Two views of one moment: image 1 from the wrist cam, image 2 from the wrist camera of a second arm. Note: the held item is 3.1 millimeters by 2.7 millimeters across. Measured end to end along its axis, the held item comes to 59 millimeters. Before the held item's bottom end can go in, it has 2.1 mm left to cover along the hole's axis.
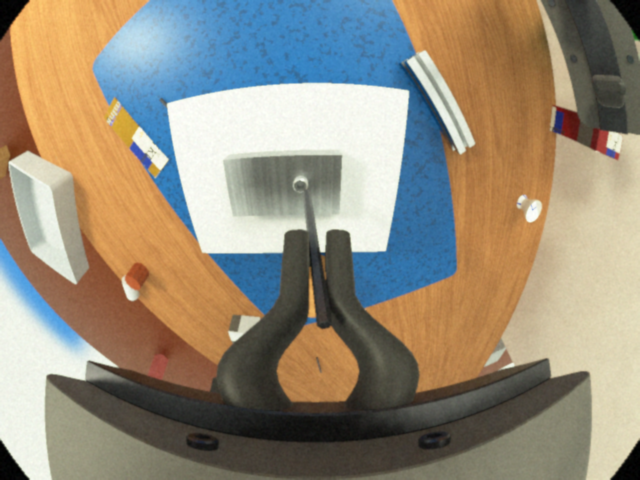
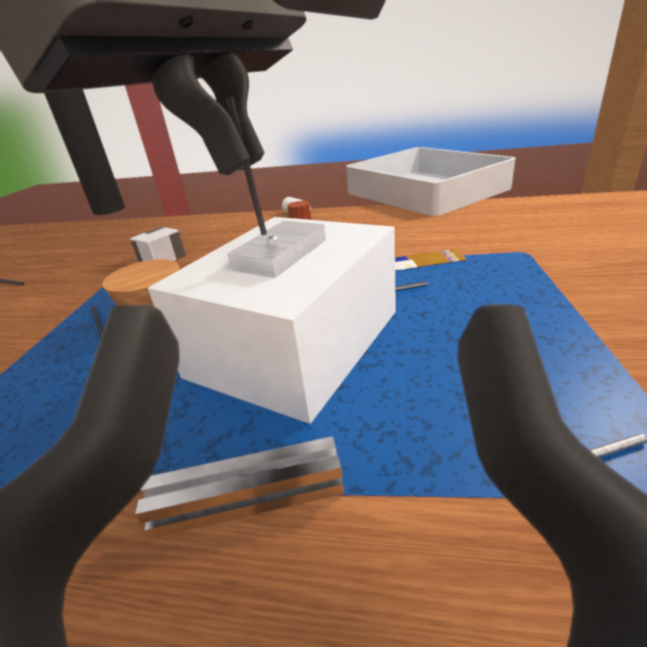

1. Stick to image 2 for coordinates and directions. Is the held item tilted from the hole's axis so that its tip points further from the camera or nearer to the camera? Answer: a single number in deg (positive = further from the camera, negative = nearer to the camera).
+2.8
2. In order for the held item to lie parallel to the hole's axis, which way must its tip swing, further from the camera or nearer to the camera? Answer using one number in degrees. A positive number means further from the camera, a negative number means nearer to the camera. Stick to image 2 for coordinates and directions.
-2.8
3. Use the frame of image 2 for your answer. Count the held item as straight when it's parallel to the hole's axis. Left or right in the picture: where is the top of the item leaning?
Left
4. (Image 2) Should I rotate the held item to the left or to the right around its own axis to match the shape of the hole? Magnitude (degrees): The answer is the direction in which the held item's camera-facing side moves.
Unclear from this view: probably between 14.0° right and 46.0° right. A closer look or another angle would help.
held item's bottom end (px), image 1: x=306, y=192
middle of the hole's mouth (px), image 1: x=300, y=186
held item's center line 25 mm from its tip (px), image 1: x=311, y=227
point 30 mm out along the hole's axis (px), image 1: x=295, y=226
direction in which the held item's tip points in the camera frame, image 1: [-0.10, -0.59, 0.80]
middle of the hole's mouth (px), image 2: x=271, y=237
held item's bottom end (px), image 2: x=264, y=234
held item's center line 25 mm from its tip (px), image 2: x=250, y=182
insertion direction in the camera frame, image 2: [0.10, 0.84, 0.53]
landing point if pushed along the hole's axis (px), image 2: x=264, y=238
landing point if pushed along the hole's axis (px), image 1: x=306, y=190
